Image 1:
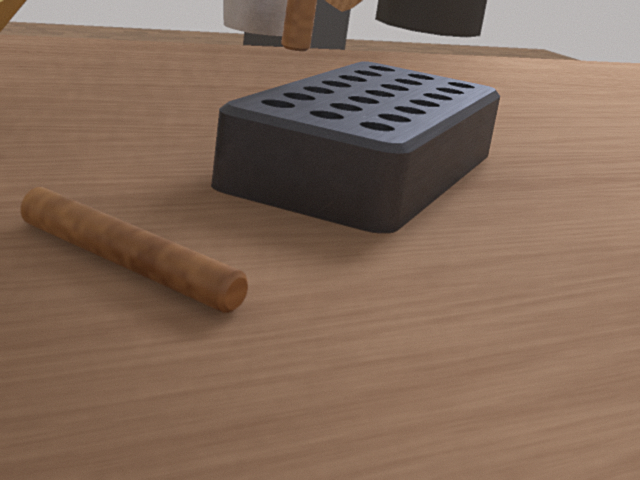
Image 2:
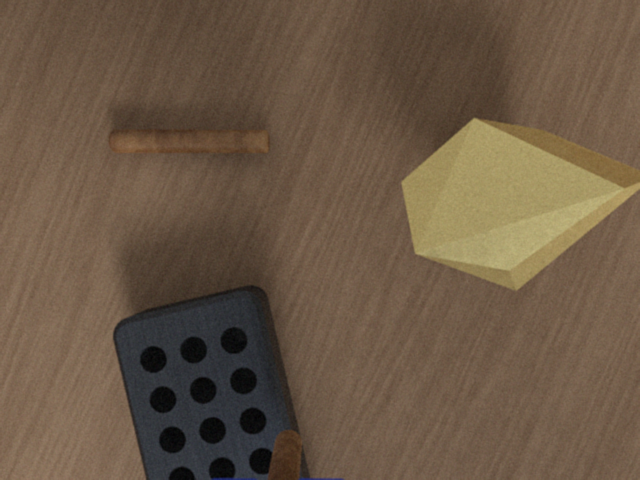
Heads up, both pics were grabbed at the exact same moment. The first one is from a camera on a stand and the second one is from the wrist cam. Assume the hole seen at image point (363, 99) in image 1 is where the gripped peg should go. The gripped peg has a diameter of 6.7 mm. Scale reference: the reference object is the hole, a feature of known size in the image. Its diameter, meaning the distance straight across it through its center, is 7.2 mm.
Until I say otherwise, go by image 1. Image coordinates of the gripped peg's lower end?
x=295, y=49
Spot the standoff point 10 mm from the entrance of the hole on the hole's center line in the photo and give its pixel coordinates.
x=370, y=55
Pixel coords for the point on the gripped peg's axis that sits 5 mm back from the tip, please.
x=298, y=27
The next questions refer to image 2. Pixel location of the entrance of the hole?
x=212, y=430
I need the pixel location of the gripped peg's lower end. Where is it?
x=288, y=441
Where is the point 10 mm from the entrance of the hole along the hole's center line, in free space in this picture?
x=204, y=445
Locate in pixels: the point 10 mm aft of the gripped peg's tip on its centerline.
x=286, y=459
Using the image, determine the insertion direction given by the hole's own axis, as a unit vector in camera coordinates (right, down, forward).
[0.00, 0.00, 1.00]
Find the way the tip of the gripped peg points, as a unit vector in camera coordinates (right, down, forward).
[0.00, -0.02, 1.00]
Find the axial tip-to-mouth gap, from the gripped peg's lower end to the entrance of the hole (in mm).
7.1
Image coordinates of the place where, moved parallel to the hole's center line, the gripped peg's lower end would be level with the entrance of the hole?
x=290, y=430
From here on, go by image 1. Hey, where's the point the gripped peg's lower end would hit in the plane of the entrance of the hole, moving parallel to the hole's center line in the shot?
x=291, y=79
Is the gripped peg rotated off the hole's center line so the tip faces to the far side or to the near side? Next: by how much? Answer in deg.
1° to the near side
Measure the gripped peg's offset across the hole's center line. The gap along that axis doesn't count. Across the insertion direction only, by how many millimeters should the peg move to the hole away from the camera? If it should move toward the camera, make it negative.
-11.6 mm
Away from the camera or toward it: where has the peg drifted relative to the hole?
Away from it
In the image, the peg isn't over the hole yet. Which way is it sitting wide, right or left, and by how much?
Left, 17.1 mm
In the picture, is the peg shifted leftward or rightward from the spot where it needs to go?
It's shifted leftward.
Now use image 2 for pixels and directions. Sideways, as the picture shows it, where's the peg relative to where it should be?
Too far right
